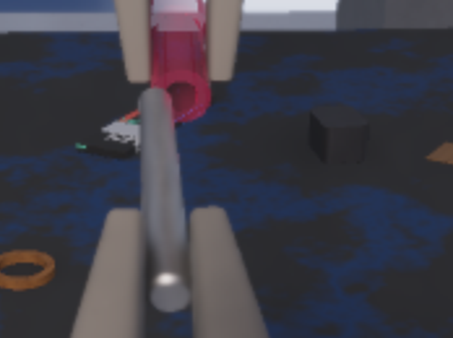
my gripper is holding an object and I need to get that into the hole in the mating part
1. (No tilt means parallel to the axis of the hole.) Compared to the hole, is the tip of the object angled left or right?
Left.
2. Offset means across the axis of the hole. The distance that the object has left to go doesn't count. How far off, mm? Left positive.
5 mm
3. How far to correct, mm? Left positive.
-5 mm
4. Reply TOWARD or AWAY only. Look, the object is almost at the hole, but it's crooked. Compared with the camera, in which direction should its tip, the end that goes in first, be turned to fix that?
TOWARD
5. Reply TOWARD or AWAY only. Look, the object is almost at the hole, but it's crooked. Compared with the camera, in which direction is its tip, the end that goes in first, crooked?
AWAY
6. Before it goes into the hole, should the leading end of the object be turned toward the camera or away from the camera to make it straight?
toward
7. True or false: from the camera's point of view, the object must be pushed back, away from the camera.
True
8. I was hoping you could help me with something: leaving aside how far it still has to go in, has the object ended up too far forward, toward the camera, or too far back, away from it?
forward
